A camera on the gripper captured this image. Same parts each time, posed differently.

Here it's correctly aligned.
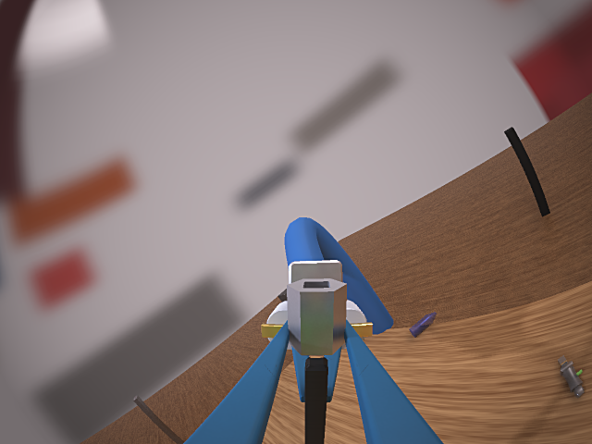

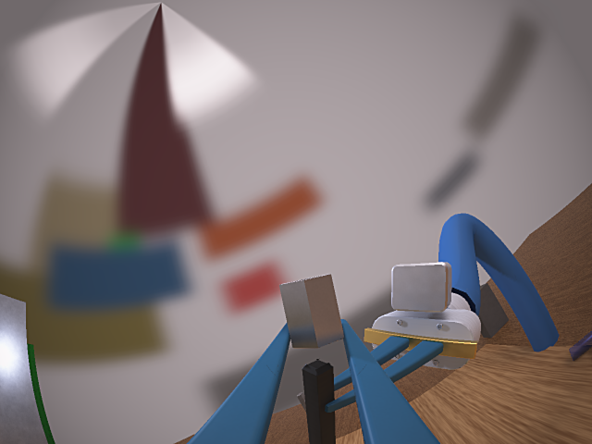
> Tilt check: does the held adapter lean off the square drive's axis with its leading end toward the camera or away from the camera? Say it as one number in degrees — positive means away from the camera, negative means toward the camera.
-7.6
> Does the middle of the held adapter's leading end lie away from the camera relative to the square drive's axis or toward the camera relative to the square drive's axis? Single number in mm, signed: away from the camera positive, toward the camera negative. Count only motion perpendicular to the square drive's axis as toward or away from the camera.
1
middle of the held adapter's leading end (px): (318, 339)

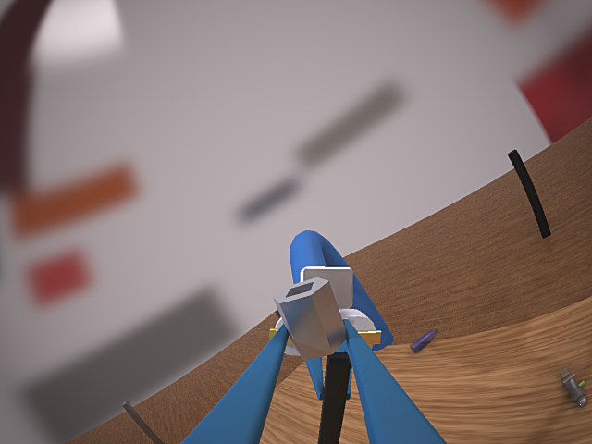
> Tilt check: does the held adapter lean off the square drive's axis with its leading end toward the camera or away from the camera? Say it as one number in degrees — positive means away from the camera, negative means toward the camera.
9.2
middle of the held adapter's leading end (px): (321, 343)

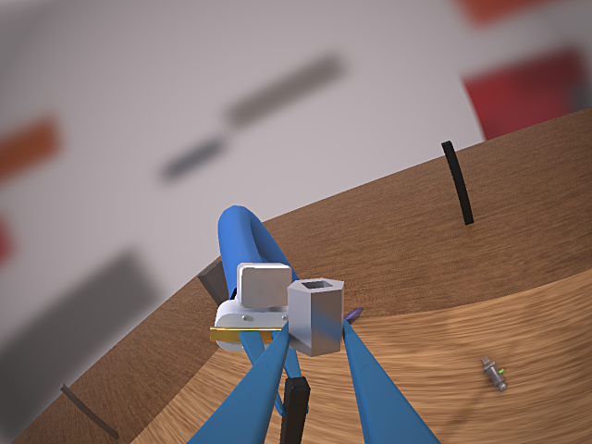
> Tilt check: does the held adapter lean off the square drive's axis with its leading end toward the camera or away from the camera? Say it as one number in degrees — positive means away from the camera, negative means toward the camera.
-3.2
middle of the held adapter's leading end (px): (317, 343)

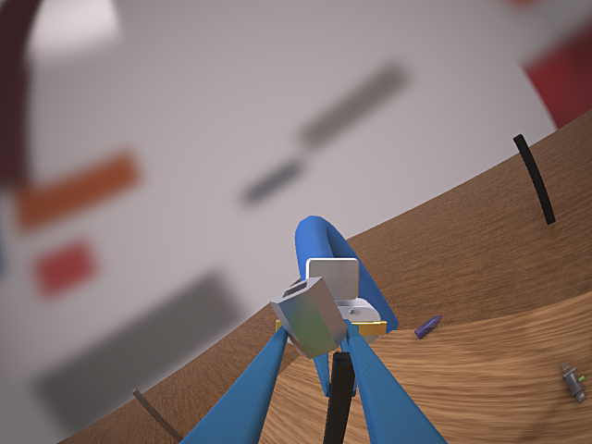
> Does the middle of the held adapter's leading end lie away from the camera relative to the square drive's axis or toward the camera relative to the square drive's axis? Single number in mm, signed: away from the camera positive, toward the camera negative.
-2
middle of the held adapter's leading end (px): (323, 342)

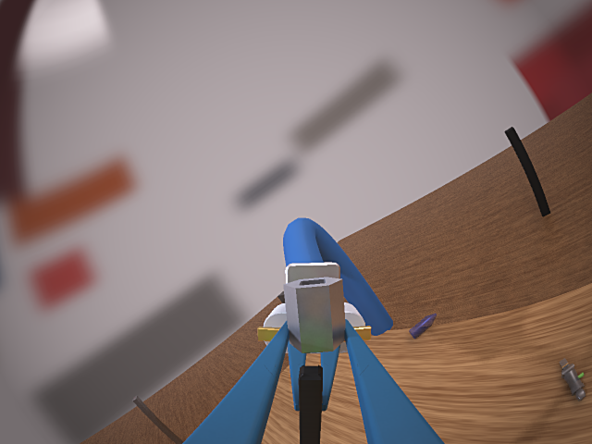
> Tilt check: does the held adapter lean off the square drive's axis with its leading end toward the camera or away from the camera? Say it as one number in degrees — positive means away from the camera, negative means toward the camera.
-4.2
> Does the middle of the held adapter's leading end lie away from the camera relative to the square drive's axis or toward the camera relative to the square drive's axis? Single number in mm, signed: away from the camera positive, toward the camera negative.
5
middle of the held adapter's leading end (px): (317, 342)

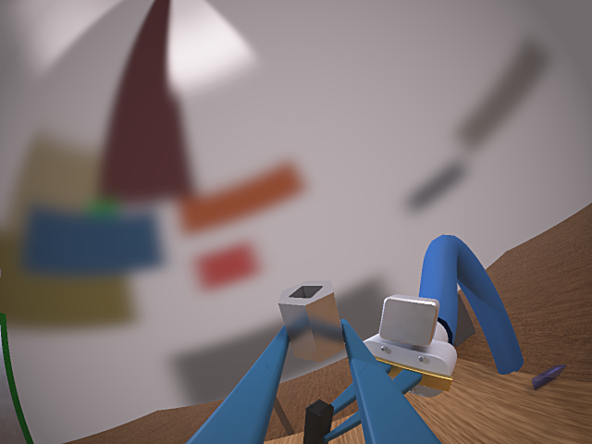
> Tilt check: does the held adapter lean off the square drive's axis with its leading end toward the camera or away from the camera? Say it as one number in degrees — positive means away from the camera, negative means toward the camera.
9.4
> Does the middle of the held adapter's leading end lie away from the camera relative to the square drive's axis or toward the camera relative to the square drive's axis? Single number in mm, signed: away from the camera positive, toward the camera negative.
2
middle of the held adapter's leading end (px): (319, 345)

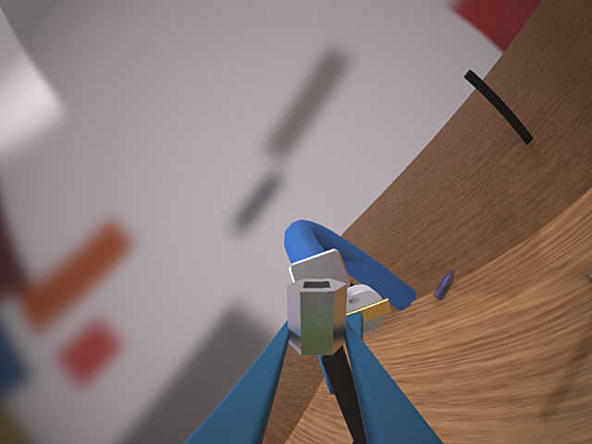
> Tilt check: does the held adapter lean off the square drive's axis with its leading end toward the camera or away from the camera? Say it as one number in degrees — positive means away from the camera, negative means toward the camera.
2.8
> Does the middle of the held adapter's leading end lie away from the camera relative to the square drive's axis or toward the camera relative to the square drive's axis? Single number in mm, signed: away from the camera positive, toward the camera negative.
1
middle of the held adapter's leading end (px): (316, 343)
